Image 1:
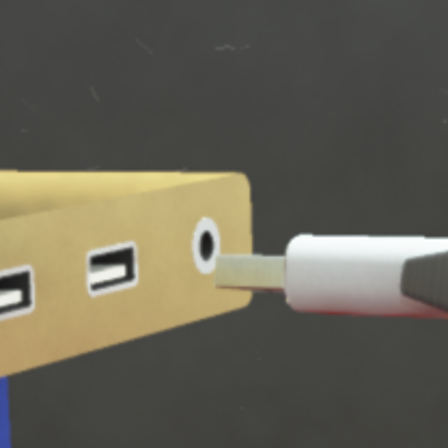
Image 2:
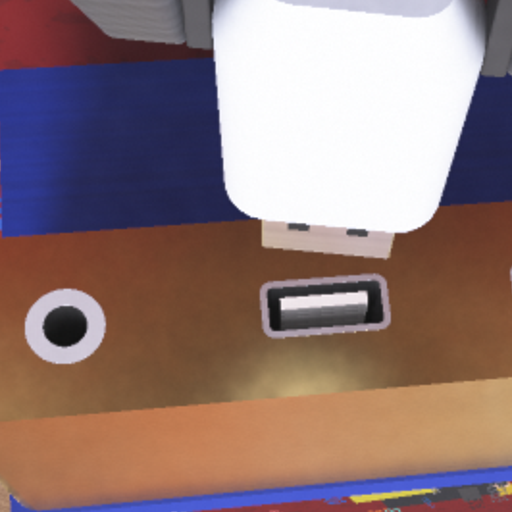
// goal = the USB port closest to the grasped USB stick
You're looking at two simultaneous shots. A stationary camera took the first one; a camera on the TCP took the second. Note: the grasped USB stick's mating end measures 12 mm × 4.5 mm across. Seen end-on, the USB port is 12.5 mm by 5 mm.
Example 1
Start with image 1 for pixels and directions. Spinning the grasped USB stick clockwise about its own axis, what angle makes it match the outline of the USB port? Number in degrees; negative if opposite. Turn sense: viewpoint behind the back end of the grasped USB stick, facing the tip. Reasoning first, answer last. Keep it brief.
Across its tip, its midline runs from (233, 289) to (235, 257)
Matched to the USB port, that would run from (235, 289) to (233, 257)
So it's rolled about 10° clockwise
=> -10

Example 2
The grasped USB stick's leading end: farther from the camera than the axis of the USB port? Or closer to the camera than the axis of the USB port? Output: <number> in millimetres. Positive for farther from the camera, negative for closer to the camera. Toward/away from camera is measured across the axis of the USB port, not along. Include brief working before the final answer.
Image 1: tip at (234, 273), USB port at (112, 268)
Image 2: tip at (327, 231), USB port at (325, 305)
Let g be the gap along the axis, d the offset away from image 1's camera, and s the offset downward in image 1
s ≈ 0.2 mm
In image 1 it looks 17.0 mm out along the axis: 0.86 g + 0.51 d = 17.0
In image 2 it looks -0.7 mm across the axis (right is positive): -1.0 d - 0.08 s = -0.7
Solving: g = 19.4 mm, d = 0.7 mm
=> +0.7

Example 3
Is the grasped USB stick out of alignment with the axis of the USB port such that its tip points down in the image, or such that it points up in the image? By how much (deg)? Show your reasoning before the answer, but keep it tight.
Tip at (234, 273)
20 mm back along its center line: (364, 277)
If it were straight, that would be at (364, 277)
The difference has a component of 0.0 px down in the image
At about 7.39 px/mm, that's 0.0 / 7.39 = 0.0 mm
Its back end leans asin(0.0 / 20) = 0° that way
=> 0°

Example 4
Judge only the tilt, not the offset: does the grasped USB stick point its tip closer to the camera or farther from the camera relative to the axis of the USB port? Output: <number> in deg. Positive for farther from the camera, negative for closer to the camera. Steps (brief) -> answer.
Tip at (234, 273)
20 mm back along its center line: (364, 277)
If it were straight, that would be at (364, 277)
The difference has a component of 0.0 px farther from the camera
At about 3.15 px/mm, that's 0.0 / 3.15 = 0.0 mm
Its back end leans asin(0.0 / 20) = 0° that way
=> 0

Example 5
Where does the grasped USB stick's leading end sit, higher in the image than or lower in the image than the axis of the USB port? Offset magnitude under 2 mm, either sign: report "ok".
ok
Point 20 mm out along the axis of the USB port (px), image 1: (236, 272)
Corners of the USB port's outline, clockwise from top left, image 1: (88, 256), (133, 246), (135, 280), (90, 291)
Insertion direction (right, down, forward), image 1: [-0.87, -0.04, 0.49]
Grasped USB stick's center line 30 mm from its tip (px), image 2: (346, 60)
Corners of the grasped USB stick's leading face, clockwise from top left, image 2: (266, 203), (392, 216), (389, 259), (261, 247)
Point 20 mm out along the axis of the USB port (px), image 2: (334, 231)
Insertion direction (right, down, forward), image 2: [-0.08, 0.29, 0.95]
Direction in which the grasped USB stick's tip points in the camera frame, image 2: [-0.08, 0.29, 0.95]
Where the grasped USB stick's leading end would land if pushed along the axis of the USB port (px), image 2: (319, 303)
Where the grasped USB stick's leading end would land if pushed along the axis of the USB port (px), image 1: (114, 270)

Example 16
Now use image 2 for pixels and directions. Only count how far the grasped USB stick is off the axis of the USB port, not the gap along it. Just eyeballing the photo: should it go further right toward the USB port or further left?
It should go further right.

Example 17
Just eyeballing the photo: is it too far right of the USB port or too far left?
It's too far left.
